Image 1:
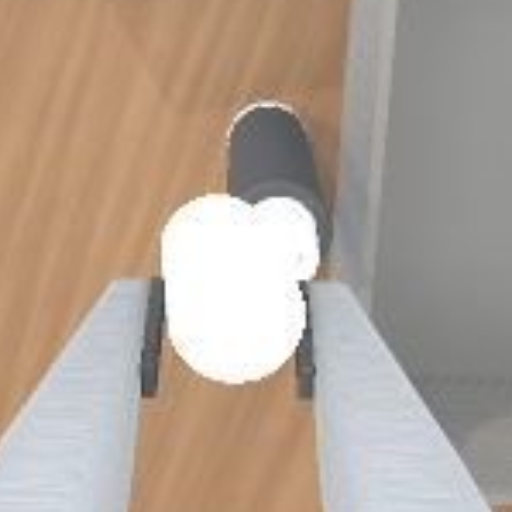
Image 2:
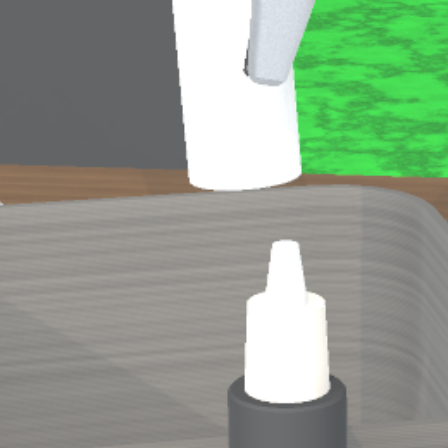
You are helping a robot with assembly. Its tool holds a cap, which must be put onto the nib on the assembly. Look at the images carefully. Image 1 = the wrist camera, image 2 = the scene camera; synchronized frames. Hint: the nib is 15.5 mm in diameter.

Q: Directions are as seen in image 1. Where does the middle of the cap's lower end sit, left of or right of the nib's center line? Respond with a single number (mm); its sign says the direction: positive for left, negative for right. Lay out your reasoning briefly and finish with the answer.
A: Leading end at (217, 250), nib at (283, 275)
Gap along the axis ≈ 16.4 mm
Pushed straight on, it lands at (218, 224)
Its miss has a component of 63.2 px left
Scale that way ≈ 5.49 px/mm
Offset = 63.2 / 5.49 = 11.5 mm
So: 11.5
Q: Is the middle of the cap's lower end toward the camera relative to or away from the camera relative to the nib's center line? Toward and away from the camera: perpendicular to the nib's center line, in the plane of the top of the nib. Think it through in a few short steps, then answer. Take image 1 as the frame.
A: Image 1: leading end at (217, 250), nib at (283, 275)
Image 2: leading end at (245, 177), nib at (285, 244)
Let g be the gap along the axis, d the offset away from image 1's camera, and s the offset to the right in image 1
s ≈ -11.5 mm
In image 1 it looks -5.5 mm out along the axis: 0.31 g + 0.95 d + 0.08 s = -5.5
In image 2 it looks 11.3 mm out along the axis: 0.95 g + 0.09 d + 0.3 s = 11.3
Solving: g = 16.5 mm, d = -10.2 mm
So: Toward
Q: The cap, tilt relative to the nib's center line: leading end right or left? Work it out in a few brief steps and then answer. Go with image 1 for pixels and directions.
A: Leading end at (217, 250)
30 mm back along its center line: (231, 300)
If it were straight, that would be at (214, 310)
The difference has a component of 17.8 px right
At about 6.88 px/mm, that's 17.8 / 6.88 = 2.6 mm
Its tail end leans asin(2.6 / 30) = 5° that way, so its leading end points left
So: Left
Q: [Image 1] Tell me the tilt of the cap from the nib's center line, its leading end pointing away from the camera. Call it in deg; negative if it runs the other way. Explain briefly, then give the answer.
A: If it were straight, the cap would be seen about 17° from end-on
It's seen about 14° from end-on
Its tail end leans 17 - 14 = 3° toward the camera, so its leading end points away from the camera
So: 3
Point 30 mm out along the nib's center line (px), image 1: (290, 333)
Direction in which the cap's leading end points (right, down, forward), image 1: [-0.06, -0.25, 0.97]
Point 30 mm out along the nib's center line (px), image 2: (283, 79)
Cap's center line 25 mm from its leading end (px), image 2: (232, 31)
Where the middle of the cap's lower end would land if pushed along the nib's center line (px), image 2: (247, 269)
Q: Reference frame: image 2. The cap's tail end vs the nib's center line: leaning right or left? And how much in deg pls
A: Left, 4°
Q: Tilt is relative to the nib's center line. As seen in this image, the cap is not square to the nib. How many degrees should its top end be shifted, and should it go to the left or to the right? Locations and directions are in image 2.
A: 4 degrees, to the right
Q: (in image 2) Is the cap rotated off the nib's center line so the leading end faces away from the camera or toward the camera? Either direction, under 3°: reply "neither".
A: Toward
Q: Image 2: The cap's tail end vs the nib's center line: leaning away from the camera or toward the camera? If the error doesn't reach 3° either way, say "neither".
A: Away
